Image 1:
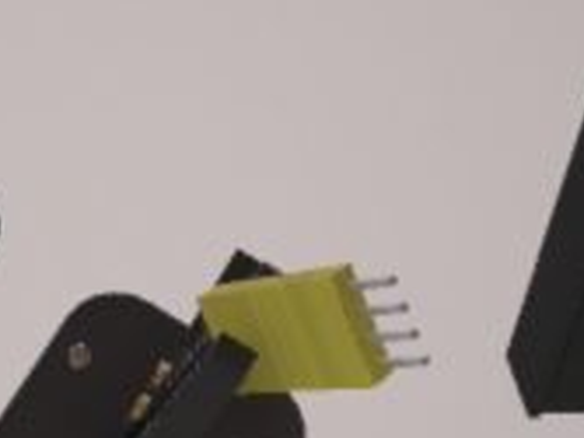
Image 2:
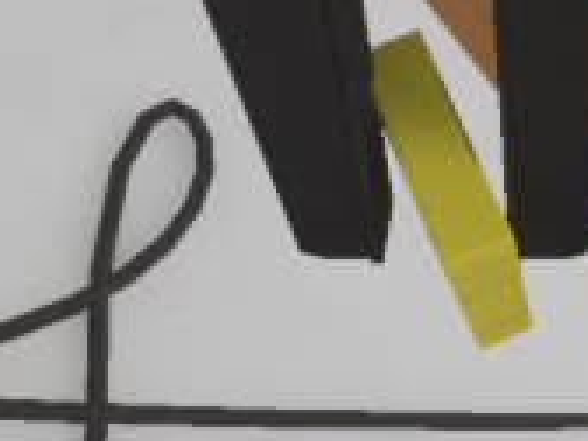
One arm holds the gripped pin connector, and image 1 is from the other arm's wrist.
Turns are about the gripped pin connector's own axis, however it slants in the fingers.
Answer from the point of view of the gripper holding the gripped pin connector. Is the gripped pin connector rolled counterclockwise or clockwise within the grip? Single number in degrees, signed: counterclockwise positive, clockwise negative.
24

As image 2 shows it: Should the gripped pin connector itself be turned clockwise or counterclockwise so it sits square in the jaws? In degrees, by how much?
clockwise, 24°

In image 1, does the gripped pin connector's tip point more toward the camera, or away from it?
toward
